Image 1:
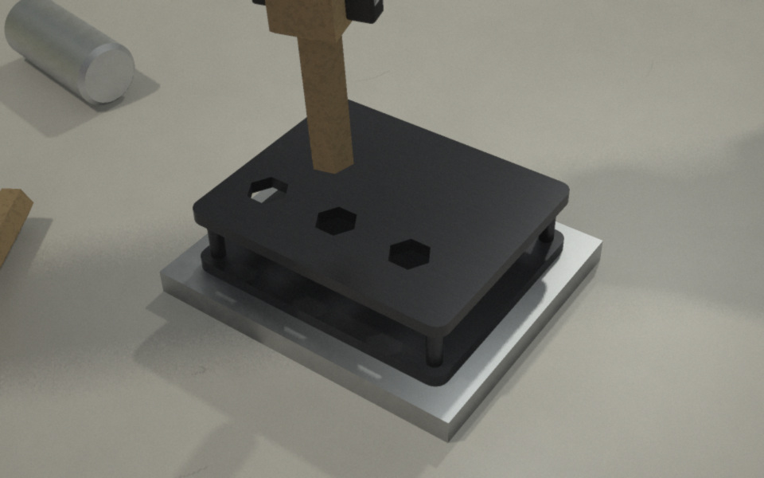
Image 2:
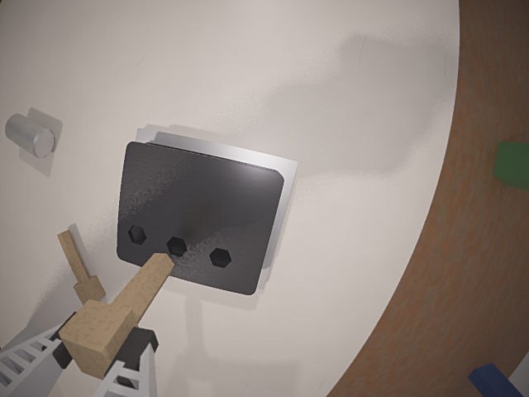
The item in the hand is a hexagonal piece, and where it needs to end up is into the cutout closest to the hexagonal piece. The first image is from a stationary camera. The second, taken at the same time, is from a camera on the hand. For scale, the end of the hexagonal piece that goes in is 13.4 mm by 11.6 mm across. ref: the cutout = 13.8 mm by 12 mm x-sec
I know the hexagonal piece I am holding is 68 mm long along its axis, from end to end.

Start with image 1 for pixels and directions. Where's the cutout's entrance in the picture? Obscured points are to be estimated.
[336, 220]

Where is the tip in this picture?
[332, 159]

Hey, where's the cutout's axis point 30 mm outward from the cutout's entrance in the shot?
[331, 140]

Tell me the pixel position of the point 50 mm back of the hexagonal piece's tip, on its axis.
[316, 10]

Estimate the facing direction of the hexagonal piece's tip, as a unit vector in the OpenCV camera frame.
[0.06, 0.73, 0.68]

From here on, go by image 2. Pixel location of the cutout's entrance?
[176, 246]

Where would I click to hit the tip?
[162, 263]

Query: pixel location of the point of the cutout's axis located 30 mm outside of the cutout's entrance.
[157, 269]

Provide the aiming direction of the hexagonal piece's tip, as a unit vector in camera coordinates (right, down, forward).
[0.00, -0.24, 0.97]

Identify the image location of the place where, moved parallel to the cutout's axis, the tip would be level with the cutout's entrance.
[176, 246]

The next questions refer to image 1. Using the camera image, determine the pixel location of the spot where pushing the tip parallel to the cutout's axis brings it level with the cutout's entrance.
[336, 220]

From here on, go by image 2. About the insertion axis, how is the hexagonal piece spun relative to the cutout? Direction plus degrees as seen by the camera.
CCW 14°

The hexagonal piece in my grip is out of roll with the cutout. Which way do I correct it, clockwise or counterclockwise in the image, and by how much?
Clockwise, by 14°.

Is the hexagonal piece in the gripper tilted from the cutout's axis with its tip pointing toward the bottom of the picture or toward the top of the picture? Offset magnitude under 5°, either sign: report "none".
none

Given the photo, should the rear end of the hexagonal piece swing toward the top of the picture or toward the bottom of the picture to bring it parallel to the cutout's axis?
Up

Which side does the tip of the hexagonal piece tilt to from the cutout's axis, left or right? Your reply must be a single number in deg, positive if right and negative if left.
1

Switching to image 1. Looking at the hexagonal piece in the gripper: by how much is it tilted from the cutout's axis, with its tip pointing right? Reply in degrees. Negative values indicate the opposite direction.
2

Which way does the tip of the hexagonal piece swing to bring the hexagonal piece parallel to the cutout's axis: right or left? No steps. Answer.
Left
